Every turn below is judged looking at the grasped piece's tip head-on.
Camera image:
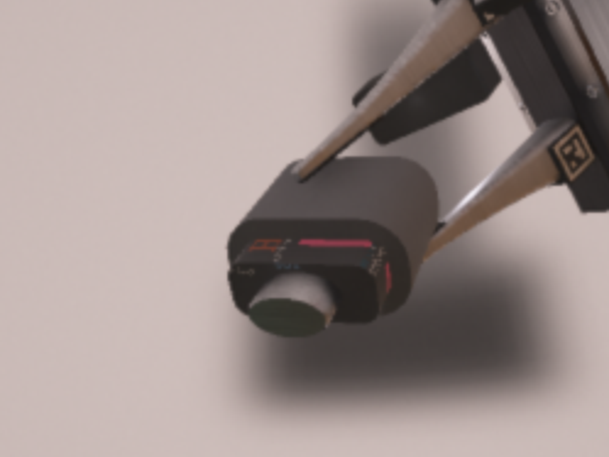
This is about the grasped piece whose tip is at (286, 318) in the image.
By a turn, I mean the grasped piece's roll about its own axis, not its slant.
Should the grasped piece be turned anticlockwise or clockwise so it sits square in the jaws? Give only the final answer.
Anticlockwise
